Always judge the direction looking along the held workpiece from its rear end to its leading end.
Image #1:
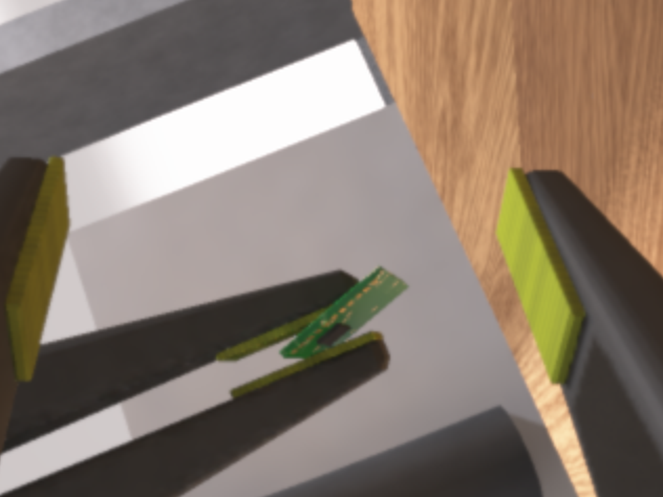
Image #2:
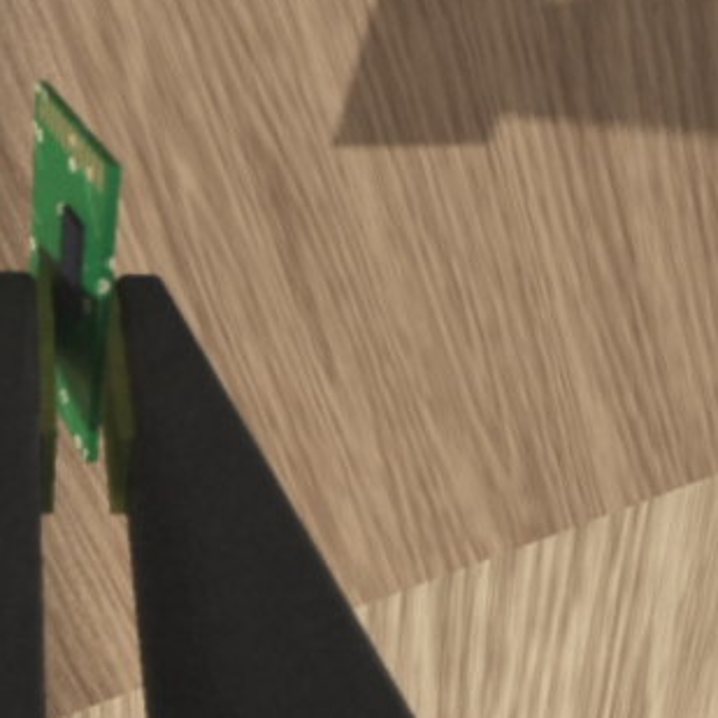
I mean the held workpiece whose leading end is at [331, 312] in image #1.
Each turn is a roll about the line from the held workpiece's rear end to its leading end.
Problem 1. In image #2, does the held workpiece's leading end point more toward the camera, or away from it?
toward

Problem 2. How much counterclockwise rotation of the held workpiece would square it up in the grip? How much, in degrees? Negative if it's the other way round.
17
